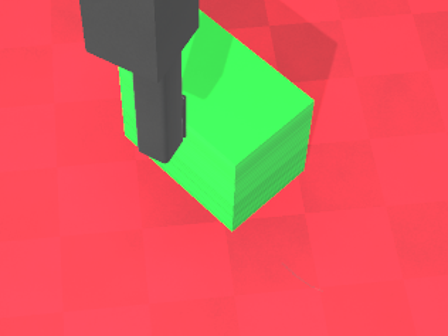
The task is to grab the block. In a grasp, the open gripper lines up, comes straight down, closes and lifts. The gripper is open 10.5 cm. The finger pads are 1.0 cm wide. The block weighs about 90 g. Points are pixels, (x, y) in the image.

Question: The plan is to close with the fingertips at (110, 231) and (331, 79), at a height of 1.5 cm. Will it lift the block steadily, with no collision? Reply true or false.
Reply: true
